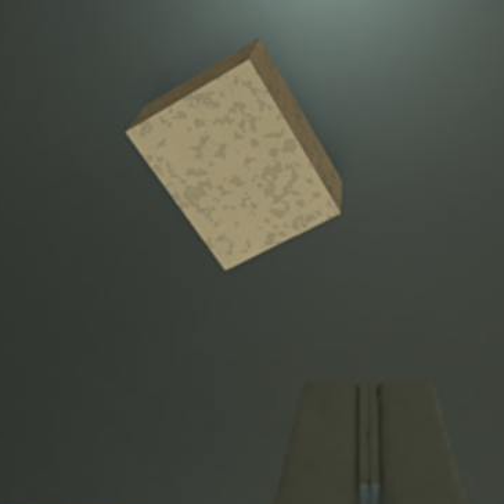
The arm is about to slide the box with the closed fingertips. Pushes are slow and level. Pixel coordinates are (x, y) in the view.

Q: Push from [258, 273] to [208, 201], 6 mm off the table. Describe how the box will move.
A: It slides, and turns clockwise by about 30° (seen from above).
